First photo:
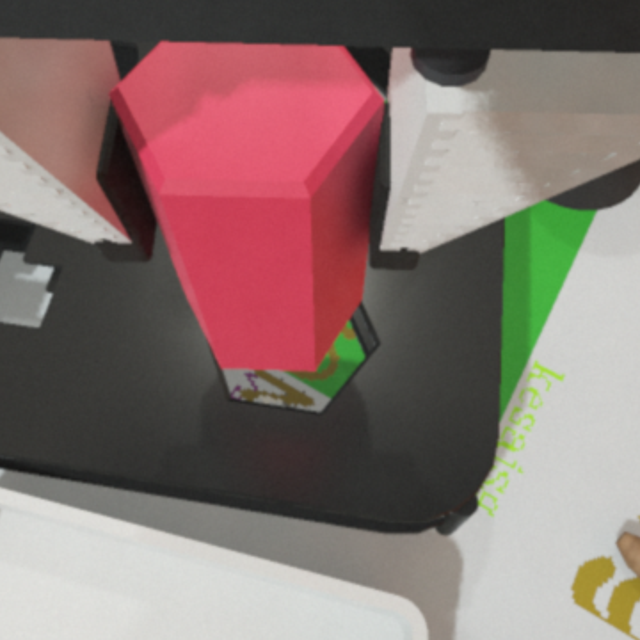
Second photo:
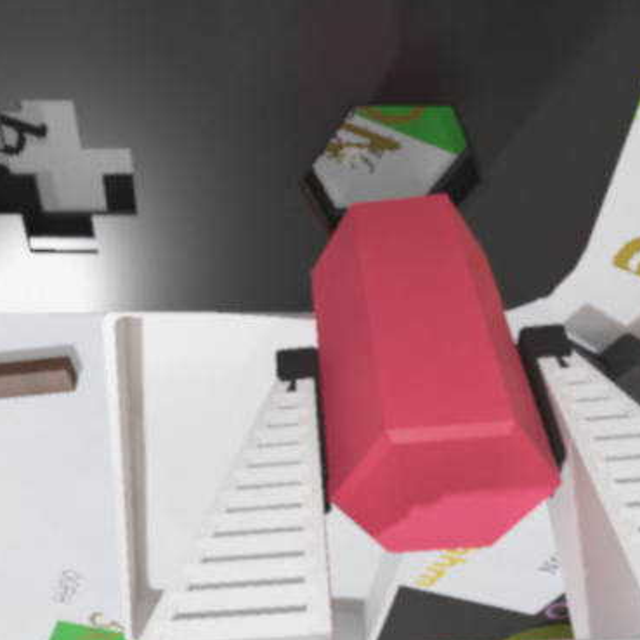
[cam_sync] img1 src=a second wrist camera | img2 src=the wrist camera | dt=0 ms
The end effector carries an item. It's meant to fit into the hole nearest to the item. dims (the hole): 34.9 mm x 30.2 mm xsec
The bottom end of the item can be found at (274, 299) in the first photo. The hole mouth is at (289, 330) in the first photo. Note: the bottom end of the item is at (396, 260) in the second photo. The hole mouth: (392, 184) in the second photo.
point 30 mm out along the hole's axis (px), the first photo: (281, 258)

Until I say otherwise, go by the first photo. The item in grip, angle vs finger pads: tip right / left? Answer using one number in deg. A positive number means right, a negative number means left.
0
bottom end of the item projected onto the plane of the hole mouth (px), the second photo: (384, 198)

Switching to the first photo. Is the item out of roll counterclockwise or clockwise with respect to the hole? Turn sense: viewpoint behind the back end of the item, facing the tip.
counterclockwise

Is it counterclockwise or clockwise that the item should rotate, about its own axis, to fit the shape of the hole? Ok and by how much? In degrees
clockwise, 7 deg
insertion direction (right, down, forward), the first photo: [0.00, 0.51, 0.86]
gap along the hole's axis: 20.4 mm
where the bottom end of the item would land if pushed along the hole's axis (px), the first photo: (280, 343)
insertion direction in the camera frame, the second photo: [0.00, -0.73, 0.69]
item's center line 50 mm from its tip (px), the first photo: (247, 108)
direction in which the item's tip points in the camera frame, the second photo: [0.00, -0.73, 0.69]
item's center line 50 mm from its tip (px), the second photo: (442, 480)

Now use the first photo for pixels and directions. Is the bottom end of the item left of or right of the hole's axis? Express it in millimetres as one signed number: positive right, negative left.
-2.1

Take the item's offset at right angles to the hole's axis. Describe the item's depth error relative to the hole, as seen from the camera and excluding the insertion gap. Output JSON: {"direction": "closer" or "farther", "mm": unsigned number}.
{"direction": "closer", "mm": 2.5}

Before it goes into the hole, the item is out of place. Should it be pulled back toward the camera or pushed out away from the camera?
Pushed out
